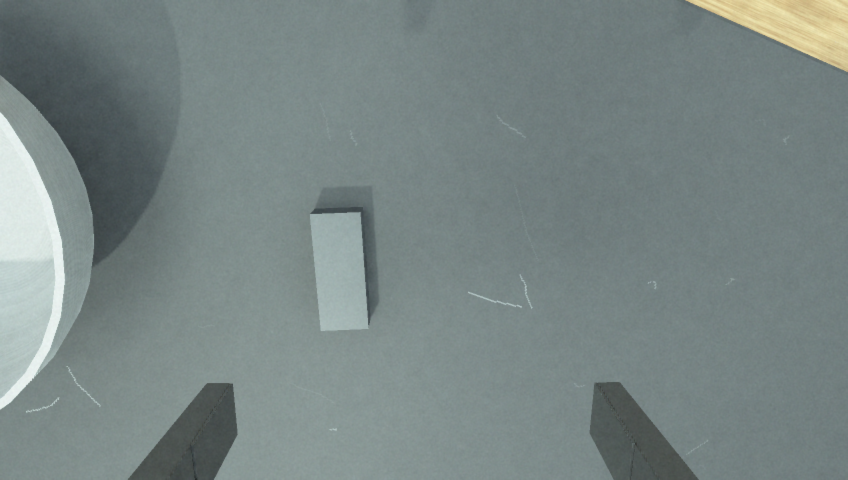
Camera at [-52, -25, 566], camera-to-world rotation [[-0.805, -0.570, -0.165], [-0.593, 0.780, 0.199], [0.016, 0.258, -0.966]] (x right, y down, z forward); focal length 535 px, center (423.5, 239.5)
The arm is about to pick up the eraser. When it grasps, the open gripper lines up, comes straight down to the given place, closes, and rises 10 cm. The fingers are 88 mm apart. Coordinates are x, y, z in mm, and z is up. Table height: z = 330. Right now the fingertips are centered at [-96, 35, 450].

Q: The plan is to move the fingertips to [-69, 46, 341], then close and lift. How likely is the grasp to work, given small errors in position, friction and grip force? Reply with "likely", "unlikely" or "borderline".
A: borderline

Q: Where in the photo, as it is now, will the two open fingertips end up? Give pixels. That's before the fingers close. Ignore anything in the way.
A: [250, 256] and [450, 256]

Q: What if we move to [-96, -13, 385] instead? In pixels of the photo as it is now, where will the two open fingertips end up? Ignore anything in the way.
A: [368, 204] and [622, 205]

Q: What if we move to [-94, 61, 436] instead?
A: [196, 444] and [509, 443]
